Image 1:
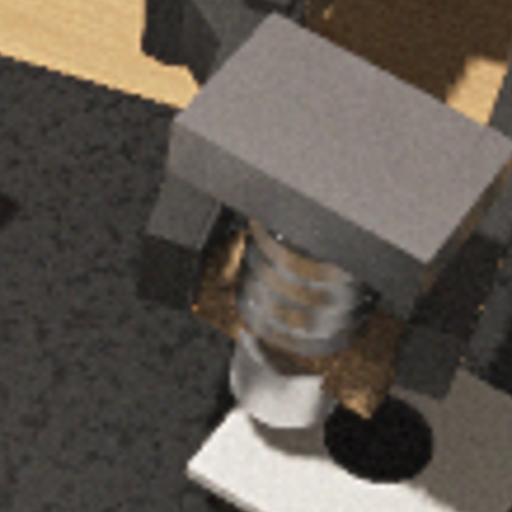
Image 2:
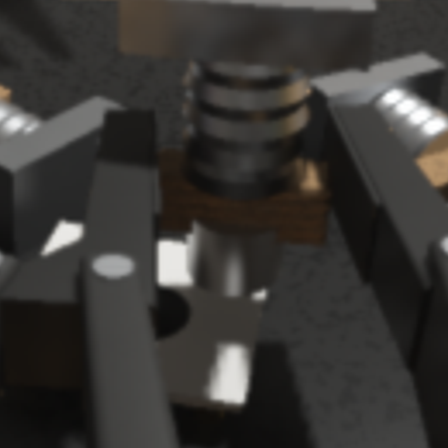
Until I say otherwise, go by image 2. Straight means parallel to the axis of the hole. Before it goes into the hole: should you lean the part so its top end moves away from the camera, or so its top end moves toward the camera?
toward

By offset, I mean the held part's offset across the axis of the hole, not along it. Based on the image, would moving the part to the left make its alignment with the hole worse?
No

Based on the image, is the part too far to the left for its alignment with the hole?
No

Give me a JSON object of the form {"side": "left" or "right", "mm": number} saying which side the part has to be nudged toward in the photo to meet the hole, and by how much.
{"side": "left", "mm": 15.3}

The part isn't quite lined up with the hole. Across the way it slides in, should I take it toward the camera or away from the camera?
toward

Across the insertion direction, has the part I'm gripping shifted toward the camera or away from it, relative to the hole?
It has shifted away from the camera.

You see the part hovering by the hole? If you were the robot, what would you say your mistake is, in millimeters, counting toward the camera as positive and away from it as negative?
-3.7 mm
